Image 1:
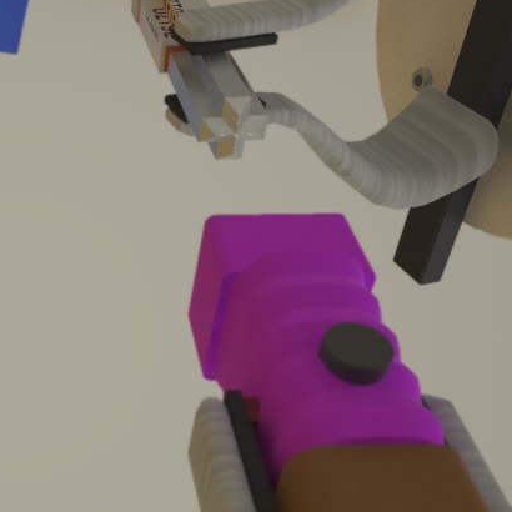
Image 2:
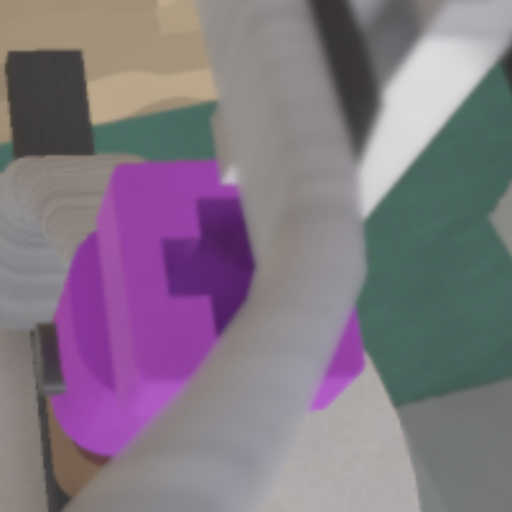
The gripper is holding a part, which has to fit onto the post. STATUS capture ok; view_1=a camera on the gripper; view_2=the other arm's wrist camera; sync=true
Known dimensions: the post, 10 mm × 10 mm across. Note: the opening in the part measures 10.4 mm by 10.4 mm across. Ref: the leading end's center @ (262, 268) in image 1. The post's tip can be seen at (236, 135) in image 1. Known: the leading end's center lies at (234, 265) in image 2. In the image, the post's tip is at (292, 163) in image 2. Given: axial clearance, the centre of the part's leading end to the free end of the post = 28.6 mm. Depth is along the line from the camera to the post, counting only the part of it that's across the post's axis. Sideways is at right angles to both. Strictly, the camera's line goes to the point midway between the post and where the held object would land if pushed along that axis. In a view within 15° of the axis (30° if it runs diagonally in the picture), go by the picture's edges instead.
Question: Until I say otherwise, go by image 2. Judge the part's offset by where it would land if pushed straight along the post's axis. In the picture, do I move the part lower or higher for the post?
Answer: Move it lower in the picture.

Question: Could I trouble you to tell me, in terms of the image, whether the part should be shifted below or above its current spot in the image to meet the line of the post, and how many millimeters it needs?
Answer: Below, 3.3 mm

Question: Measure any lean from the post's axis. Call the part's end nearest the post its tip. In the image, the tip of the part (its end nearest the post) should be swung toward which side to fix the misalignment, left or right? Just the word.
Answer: right

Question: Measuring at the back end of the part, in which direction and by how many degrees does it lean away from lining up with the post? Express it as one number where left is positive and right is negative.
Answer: -3°

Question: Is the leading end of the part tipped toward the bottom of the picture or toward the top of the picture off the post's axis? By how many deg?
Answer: down, 2°

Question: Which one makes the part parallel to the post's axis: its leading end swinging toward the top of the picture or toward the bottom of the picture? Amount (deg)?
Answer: up, 2°

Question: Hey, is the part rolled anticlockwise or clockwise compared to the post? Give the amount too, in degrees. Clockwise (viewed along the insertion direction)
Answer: clockwise, 1°

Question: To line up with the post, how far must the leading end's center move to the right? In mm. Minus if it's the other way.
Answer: -3.5

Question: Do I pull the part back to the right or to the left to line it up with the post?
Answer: left
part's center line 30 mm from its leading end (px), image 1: (333, 460)
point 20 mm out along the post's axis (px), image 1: (274, 206)
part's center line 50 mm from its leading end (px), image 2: (145, 412)
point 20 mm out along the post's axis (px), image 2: (220, 271)
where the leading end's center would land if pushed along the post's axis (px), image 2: (340, 112)
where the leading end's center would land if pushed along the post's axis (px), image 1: (211, 157)
